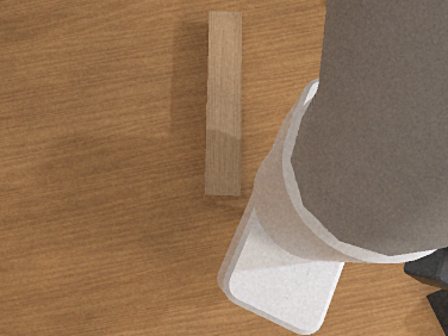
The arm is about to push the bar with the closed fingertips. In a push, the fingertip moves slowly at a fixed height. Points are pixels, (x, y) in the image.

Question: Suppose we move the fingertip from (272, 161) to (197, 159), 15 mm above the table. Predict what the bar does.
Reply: It slides, and turns clockwise by about 25° (seen from above).
